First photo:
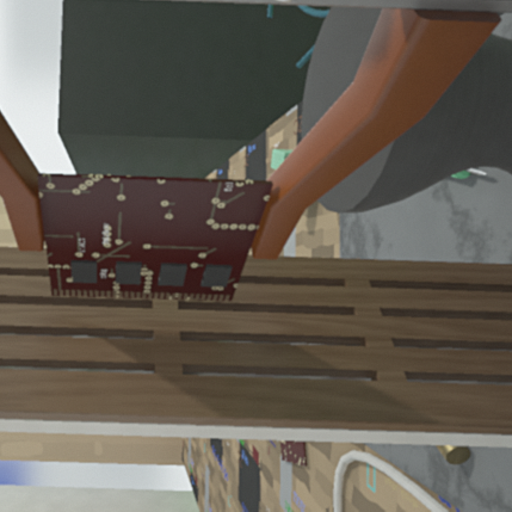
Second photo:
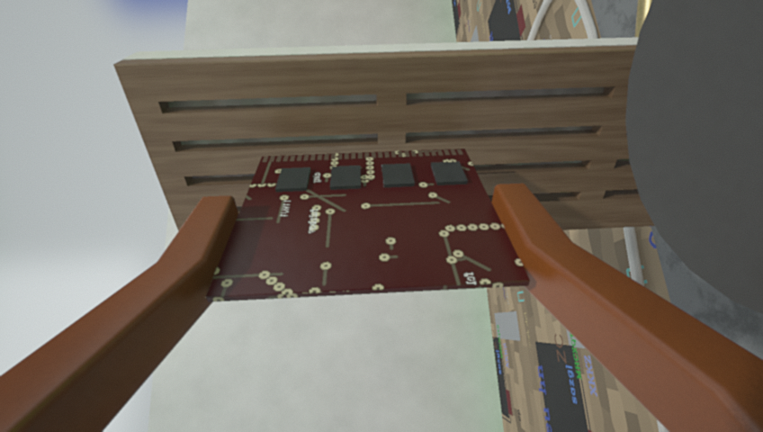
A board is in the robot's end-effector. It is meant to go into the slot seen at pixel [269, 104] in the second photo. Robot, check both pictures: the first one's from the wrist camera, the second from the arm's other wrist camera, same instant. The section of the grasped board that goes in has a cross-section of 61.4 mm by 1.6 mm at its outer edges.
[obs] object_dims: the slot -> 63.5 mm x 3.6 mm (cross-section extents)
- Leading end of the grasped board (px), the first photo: (141, 297)
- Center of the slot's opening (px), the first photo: (66, 273)
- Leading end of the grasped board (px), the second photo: (364, 154)
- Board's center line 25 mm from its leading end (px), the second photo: (366, 200)
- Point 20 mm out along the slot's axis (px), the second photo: (255, 130)
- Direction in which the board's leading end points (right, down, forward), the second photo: [-0.06, -0.59, 0.80]
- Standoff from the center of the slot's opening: 0.0068 m
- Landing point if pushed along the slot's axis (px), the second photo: (363, 144)
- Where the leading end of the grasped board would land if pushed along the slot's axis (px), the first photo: (140, 308)
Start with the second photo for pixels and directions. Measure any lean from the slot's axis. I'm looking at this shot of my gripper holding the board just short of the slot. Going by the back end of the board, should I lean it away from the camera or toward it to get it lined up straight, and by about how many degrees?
Toward the camera, 2°
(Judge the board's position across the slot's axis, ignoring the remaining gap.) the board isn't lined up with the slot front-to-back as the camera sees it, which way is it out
back, away from the camera
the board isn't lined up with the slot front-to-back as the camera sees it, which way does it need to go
forward, toward the camera
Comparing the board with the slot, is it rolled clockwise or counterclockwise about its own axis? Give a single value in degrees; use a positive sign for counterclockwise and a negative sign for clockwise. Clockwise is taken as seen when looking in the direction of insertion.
0
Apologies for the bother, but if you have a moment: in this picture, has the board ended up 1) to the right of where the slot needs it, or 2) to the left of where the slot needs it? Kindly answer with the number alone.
1
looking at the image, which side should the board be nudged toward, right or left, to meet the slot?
left
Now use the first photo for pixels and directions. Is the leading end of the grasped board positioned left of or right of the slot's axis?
Right
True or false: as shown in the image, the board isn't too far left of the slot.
True
